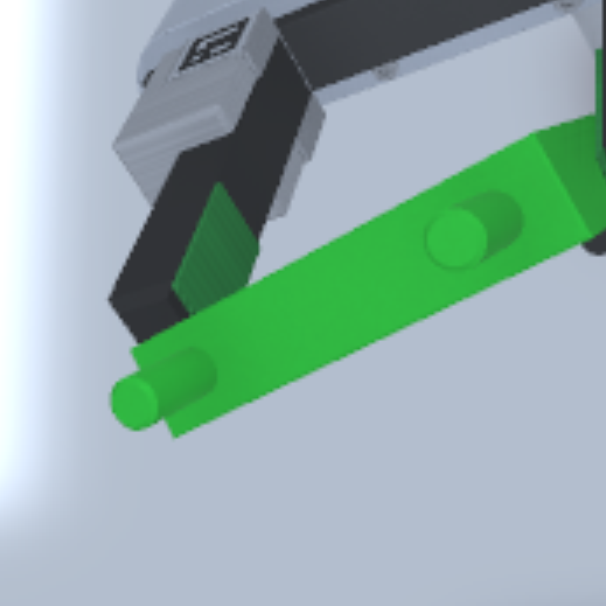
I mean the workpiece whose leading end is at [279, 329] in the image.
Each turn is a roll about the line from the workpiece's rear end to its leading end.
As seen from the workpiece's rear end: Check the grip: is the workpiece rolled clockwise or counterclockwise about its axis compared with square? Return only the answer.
clockwise
